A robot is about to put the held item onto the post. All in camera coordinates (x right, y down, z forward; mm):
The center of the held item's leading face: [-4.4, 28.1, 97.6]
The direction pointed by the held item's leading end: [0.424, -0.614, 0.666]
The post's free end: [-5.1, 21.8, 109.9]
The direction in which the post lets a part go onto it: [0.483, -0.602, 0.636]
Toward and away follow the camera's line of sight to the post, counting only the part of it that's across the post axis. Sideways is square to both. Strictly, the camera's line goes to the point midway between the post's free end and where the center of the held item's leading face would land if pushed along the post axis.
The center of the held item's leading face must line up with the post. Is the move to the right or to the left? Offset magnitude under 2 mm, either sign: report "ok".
left
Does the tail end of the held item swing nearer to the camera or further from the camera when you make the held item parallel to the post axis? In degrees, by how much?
further, 2°
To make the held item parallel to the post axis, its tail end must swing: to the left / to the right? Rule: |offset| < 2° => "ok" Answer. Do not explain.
left
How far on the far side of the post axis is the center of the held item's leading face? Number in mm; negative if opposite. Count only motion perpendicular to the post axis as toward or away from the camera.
-6.0
